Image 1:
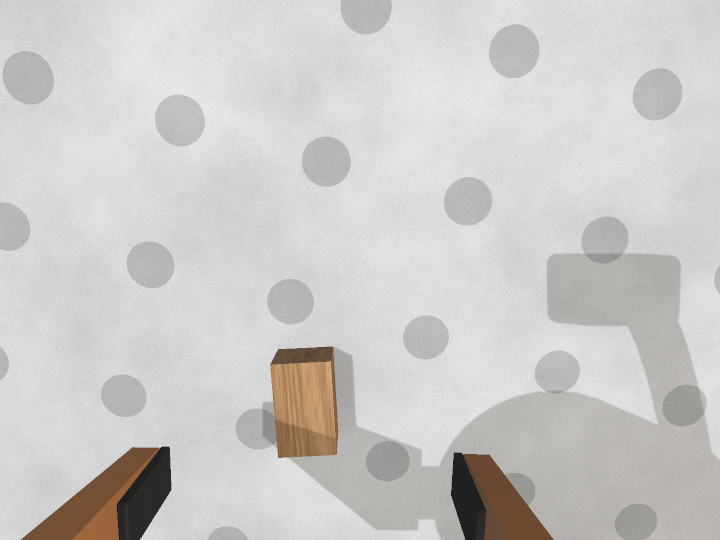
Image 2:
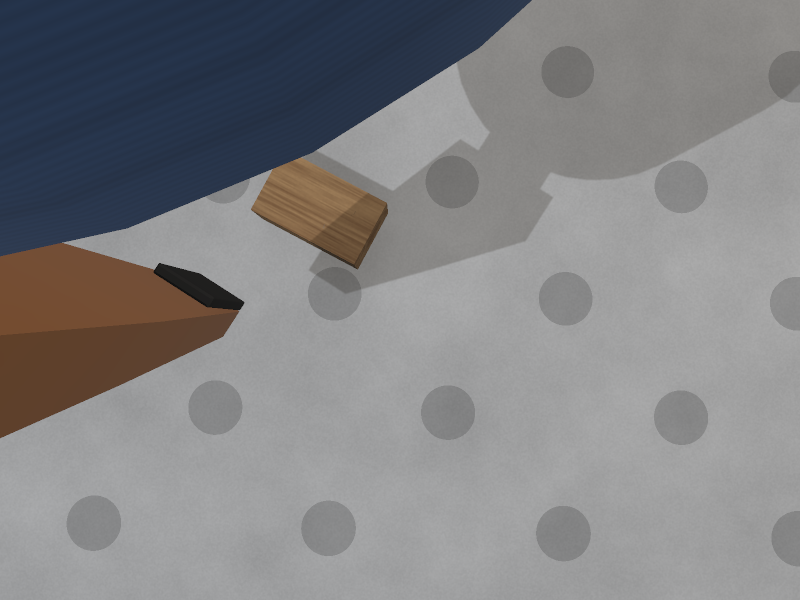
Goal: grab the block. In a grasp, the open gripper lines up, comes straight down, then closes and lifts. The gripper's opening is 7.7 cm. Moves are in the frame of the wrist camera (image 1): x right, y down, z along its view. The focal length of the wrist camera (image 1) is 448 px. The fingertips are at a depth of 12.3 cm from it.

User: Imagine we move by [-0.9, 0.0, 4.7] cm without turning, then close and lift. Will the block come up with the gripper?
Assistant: Yes

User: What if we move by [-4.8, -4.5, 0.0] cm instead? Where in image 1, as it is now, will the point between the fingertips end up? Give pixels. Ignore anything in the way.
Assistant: [138, 306]
